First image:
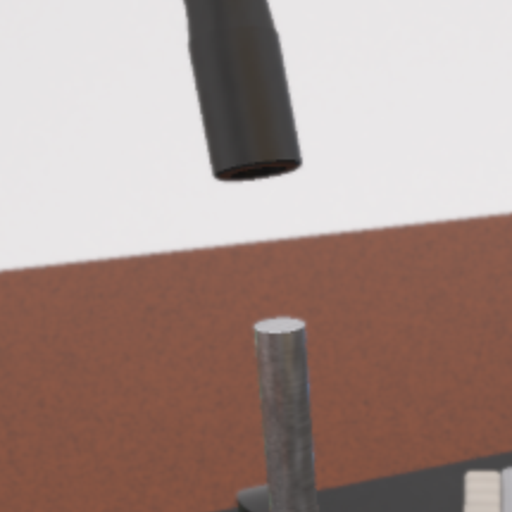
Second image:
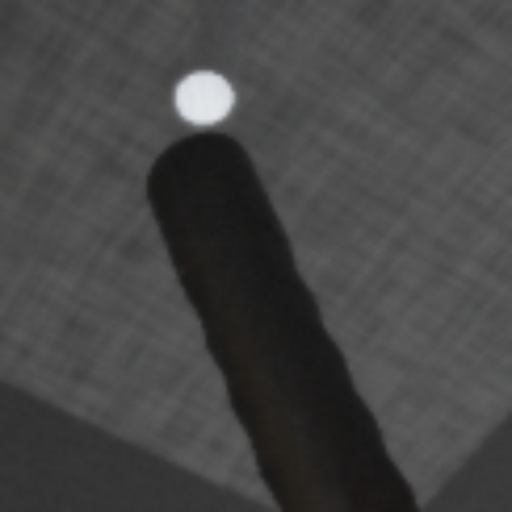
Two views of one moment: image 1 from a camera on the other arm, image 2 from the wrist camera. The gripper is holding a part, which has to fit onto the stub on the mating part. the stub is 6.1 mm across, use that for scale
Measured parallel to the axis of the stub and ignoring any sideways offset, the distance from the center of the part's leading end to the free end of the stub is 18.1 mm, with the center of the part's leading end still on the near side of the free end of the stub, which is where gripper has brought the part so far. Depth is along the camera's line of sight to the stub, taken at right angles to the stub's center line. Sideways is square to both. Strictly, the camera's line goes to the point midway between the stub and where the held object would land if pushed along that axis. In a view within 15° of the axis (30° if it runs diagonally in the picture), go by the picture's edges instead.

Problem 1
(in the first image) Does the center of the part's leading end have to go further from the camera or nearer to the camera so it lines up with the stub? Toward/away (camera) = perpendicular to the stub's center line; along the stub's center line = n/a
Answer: Nearer
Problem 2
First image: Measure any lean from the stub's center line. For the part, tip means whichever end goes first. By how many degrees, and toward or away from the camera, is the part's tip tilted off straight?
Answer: 19 degrees, toward the camera.
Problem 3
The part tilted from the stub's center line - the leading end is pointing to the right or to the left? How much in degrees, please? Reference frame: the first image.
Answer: 6° right
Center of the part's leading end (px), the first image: [258, 172]
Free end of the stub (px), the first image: [279, 325]
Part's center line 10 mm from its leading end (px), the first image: [241, 84]
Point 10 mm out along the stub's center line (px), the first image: [273, 243]
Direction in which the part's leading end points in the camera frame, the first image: [0.17, 0.98, 0.10]
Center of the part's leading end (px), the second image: [198, 176]
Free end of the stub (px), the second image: [204, 98]
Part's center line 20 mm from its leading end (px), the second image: [253, 305]
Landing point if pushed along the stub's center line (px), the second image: [215, 94]
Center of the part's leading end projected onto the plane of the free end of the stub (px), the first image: [270, 324]
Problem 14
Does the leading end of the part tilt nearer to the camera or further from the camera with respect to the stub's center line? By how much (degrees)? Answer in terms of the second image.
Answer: 3° nearer
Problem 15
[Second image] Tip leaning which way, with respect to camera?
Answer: Toward the camera.
